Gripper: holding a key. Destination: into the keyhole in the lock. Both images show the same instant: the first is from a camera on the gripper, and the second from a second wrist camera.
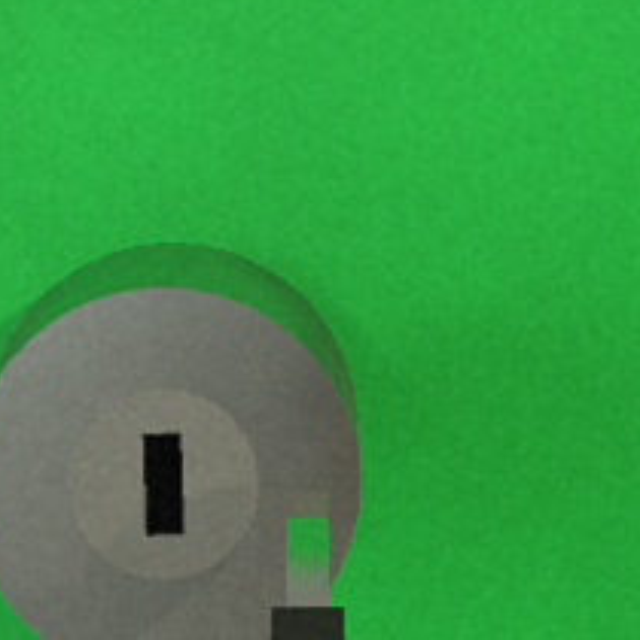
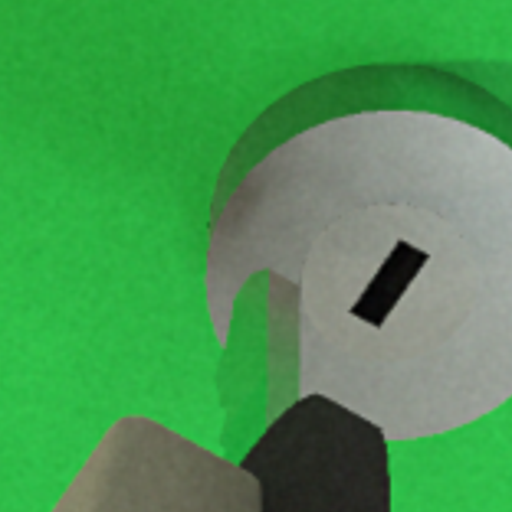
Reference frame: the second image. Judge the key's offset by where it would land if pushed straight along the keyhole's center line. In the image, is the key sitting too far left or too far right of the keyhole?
Left

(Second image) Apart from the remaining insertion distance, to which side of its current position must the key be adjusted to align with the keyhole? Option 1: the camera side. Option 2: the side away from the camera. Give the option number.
2

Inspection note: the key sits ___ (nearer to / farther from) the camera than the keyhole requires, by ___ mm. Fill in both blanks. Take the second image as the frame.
Nearer to, 3.6 mm

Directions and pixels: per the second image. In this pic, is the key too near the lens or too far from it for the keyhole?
Too near
